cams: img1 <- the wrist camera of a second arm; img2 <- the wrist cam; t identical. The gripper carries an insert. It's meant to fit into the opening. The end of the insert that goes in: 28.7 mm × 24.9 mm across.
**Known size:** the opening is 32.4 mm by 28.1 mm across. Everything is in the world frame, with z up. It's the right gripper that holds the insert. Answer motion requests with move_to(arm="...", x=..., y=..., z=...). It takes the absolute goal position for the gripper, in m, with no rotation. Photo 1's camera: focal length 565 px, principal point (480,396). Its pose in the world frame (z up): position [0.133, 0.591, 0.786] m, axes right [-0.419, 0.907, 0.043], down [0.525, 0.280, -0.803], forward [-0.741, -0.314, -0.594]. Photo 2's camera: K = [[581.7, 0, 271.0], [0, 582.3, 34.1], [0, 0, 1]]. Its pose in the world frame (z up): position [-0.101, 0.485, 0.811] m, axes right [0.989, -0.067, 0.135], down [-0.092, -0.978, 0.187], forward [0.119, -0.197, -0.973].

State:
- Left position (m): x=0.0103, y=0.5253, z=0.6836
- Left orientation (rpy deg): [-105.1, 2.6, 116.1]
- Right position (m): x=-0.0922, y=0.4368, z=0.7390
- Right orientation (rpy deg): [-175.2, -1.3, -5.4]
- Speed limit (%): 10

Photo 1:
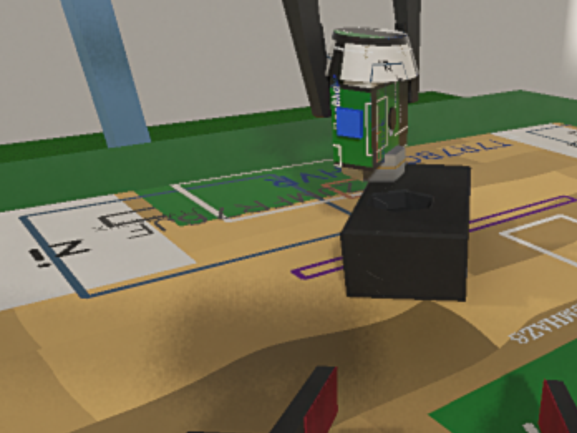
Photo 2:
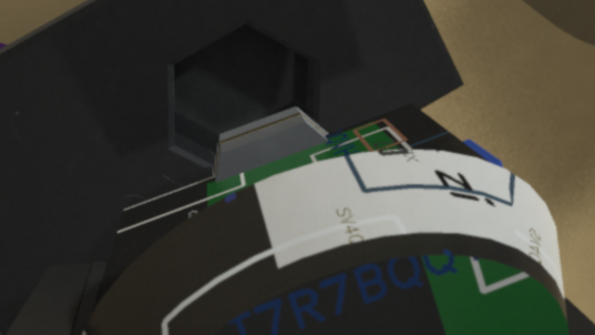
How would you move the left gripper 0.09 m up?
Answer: move_to(arm="left", x=0.0103, y=0.5253, z=0.7736)
